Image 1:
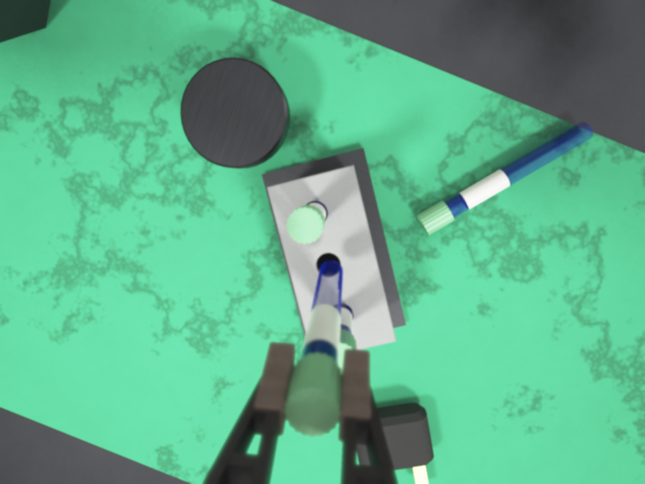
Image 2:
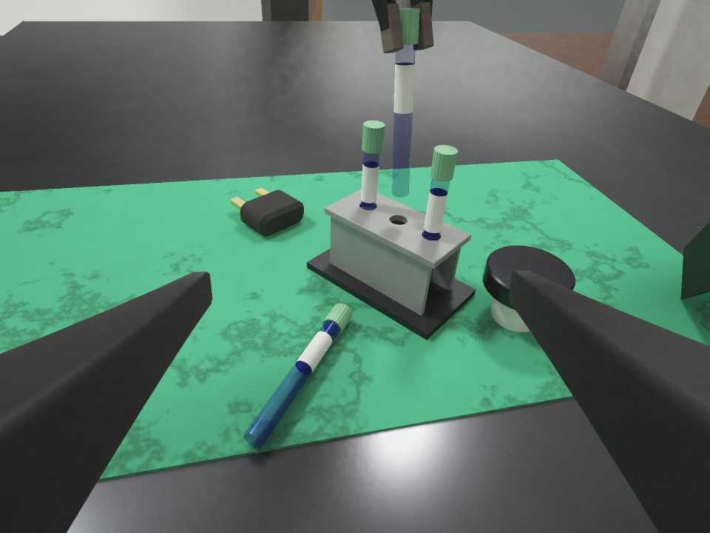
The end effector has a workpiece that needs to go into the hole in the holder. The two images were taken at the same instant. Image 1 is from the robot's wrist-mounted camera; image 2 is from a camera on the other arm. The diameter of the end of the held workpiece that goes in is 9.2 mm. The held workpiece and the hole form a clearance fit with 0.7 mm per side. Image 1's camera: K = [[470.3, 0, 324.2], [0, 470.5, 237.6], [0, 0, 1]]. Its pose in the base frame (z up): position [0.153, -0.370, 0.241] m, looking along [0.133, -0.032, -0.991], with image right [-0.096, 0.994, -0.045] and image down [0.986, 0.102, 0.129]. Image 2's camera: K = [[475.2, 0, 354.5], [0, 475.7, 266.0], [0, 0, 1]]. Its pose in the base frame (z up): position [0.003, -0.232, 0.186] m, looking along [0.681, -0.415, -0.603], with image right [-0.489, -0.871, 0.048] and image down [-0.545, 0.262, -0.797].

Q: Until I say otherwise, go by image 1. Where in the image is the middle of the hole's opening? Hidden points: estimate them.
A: (328, 265)

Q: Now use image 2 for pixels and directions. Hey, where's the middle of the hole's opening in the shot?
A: (398, 219)

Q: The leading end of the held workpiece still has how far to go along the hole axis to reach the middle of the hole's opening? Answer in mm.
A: 17.3 mm

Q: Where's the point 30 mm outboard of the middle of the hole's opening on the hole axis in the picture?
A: (404, 171)

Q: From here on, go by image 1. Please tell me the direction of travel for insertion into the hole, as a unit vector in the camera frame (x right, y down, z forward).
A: [0.05, -0.13, 0.99]

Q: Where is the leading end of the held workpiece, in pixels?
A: (331, 270)

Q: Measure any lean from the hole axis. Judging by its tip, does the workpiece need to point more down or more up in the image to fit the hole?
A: down

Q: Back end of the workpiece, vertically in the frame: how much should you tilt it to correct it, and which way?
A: 7°, up

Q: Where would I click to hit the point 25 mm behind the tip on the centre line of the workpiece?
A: (328, 294)

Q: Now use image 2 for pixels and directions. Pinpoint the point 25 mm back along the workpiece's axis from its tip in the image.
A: (401, 149)

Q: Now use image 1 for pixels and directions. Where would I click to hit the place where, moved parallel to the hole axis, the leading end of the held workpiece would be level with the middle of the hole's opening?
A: (332, 262)

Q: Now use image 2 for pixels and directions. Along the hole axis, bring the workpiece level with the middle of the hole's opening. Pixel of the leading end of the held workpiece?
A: (397, 221)

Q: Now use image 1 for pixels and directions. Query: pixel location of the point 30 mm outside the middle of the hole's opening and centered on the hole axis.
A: (325, 280)

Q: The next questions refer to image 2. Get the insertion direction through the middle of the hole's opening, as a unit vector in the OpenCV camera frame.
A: [-0.05, 0.80, 0.60]

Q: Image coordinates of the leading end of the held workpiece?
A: (400, 194)

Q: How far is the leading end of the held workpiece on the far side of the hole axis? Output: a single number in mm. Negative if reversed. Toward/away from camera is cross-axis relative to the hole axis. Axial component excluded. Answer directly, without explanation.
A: -1.9

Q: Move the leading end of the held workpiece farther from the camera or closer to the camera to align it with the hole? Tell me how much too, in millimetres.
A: 1.9 mm farther
